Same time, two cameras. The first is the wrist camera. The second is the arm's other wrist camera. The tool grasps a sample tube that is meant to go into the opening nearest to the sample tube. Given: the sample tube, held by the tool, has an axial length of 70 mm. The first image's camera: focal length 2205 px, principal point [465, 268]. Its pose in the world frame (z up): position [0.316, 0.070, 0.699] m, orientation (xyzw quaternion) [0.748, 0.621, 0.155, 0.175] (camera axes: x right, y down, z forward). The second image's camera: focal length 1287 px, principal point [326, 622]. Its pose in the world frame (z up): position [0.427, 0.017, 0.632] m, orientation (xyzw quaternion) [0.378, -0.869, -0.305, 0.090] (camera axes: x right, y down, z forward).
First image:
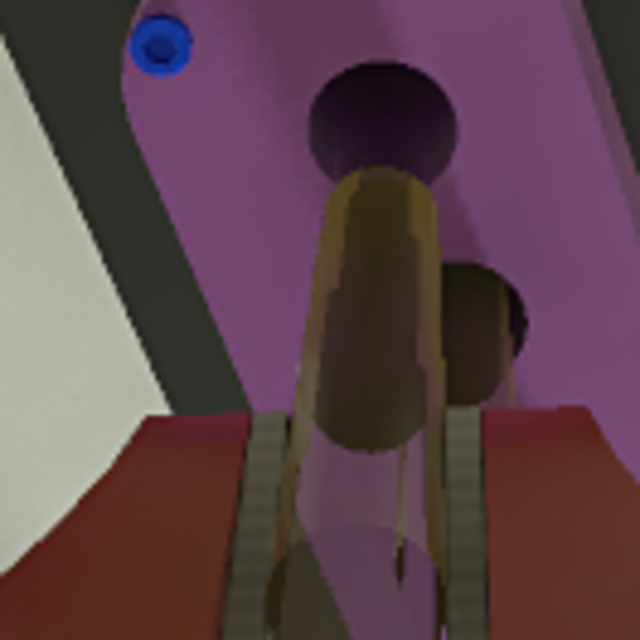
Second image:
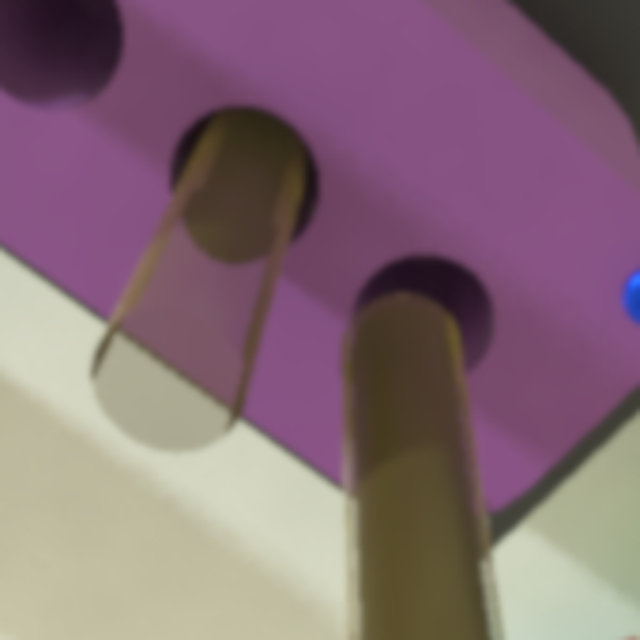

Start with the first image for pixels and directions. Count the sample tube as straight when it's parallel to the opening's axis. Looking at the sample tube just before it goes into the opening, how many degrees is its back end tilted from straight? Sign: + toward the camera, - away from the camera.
+8°
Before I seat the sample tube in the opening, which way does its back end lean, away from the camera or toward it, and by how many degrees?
Toward the camera, by 8 degrees.
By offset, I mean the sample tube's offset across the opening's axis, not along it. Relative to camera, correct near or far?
Near
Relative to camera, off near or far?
Far
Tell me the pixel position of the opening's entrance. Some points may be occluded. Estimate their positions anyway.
[382, 131]
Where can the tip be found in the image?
[380, 220]
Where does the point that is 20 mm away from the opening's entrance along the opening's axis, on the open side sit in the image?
[377, 232]
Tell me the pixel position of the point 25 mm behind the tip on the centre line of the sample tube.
[374, 322]
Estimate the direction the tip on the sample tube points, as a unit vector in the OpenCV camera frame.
[-0.02, -0.32, 0.95]
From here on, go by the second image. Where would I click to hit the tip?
[399, 341]
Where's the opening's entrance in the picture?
[423, 323]
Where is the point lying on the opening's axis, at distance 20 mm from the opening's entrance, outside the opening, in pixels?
[419, 427]
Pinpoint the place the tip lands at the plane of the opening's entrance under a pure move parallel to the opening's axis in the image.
[403, 292]
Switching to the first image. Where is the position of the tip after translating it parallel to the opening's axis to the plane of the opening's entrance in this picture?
[382, 168]
